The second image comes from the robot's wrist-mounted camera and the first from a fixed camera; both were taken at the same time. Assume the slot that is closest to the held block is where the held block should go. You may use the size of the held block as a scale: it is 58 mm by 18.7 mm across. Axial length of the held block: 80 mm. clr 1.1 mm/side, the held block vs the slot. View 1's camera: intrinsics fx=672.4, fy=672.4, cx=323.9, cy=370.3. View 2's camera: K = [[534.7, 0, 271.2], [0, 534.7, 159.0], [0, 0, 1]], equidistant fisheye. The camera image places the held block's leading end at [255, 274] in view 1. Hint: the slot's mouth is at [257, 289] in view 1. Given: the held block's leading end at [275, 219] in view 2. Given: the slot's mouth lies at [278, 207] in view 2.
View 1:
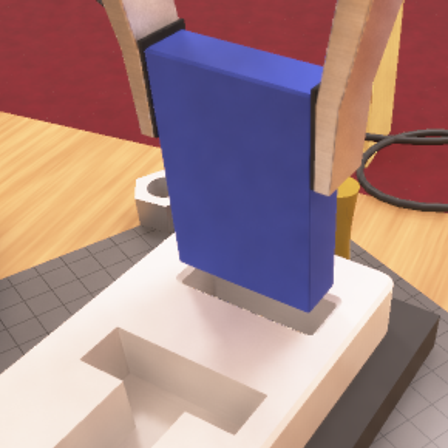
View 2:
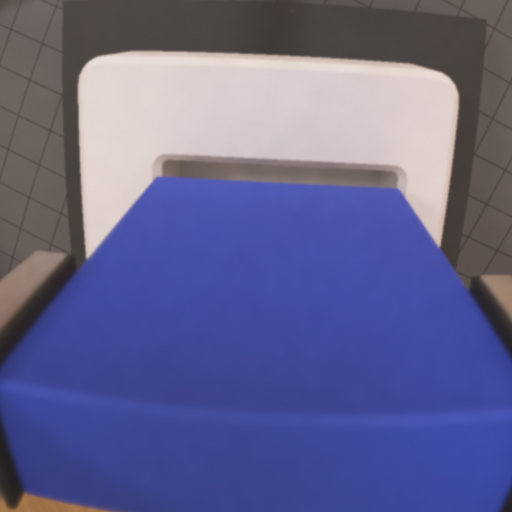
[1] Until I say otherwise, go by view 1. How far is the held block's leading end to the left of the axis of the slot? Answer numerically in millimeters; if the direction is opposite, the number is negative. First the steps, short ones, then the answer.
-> Leading end at [255, 274], slot at [257, 289]
Gap along the axis ≈ 7.6 mm
Pushed straight in, it lands at [256, 289]
Its miss has a component of 1.5 px to the left
Scale that way ≈ 2.58 px/mm
Offset = 1.5 / 2.58 = 0.6 mm
=> +0.6
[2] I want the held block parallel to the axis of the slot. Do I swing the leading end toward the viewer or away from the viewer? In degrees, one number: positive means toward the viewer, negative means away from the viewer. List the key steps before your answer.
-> If it were straight, the held block would be seen about 51° from end-on
It's seen about 51° from end-on
Its tail end leans 51 - 51 = 0°
=> 0
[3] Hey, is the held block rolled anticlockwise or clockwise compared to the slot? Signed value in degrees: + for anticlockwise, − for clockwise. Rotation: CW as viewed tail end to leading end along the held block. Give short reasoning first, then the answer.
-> Across its leading end, its midline runs from [195, 250] to [319, 299]
Matched to the slot, that would run from [195, 250] to [319, 299]
So it's rolled about 0°
=> 0
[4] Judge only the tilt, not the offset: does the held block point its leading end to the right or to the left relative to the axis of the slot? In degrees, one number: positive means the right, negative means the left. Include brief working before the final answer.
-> Leading end at [255, 274]
50 mm back along its center line: [247, 153]
If it were straight, that would be at [247, 153]
The difference has a component of 0.0 px to the right
At about 3.09 px/mm, that's 0.0 / 3.09 = 0.0 mm
Its tail end leans asin(0.0 / 50) = 0° that way
=> 0
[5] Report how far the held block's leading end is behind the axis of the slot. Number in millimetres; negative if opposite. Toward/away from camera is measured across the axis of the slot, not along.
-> -0.1
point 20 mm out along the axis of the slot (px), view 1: [255, 247]
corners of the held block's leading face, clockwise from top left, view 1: [182, 262], [208, 239], [331, 286], [308, 313]
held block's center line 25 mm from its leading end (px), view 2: [273, 264]
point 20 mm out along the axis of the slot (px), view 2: [276, 237]
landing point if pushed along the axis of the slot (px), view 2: [276, 209]
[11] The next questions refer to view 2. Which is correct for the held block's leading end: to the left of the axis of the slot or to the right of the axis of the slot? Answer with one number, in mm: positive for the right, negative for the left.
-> -0.4
